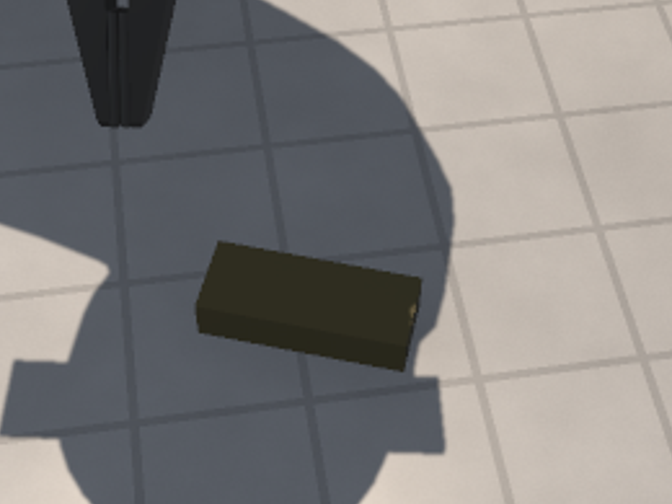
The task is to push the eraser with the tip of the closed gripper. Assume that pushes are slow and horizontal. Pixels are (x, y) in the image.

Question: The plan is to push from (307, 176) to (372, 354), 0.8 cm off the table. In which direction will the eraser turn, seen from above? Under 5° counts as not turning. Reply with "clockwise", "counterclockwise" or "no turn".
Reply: clockwise

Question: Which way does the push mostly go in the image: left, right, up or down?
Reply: down
